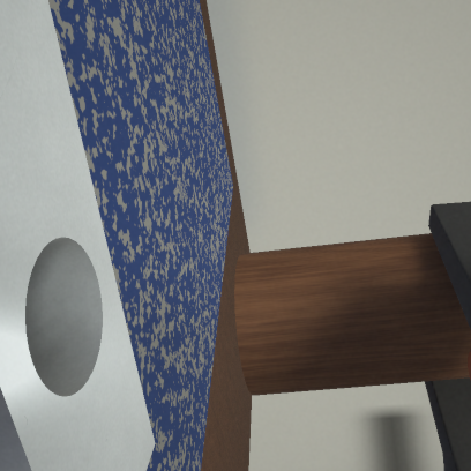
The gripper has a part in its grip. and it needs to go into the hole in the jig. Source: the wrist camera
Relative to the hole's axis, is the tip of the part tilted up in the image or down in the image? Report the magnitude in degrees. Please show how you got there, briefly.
Tip at (248, 323)
30 mm back along its center line: (394, 309)
If it were straight, that would be at (393, 313)
The difference has a component of 4.5 px up in the image
At about 4.93 px/mm, that's 4.5 / 4.93 = 0.9 mm
Its back end leans asin(0.9 / 30) = 2° that way, so its tip points down in the image
=> 2° down

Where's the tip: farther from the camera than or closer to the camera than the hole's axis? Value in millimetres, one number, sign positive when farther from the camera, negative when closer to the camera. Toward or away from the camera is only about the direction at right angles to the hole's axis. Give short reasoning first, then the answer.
Tip at (248, 323), hole at (69, 315)
Gap along the axis ≈ 36.3 mm
Pushed straight in, it lands at (79, 334)
Its miss has a component of 9.6 px farther from the camera
Scale that way ≈ 2.26 px/mm
Offset = 9.6 / 2.26 = 4.2 mm
=> 4.2

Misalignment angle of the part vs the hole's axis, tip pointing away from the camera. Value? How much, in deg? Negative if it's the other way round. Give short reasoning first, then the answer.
If it were straight, the part would be seen about 83° from end-on
It's seen about 81° from end-on
Its back end leans 83 - 81 = 2° closer to the camera, so its tip points farther from the camera
=> 2

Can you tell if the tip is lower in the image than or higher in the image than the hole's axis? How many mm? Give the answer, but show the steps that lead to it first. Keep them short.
Tip at (248, 323), hole at (69, 315)
Gap along the axis ≈ 36.3 mm
Pushed straight in, it lands at (79, 334)
Its miss has a component of 19.4 px down in the image
Scale that way ≈ 4.81 px/mm
Offset = 19.4 / 4.81 = 4.0 mm
=> 4.0 mm lower
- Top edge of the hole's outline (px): (68, 238)
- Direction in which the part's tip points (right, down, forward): [-0.99, 0.11, 0.09]
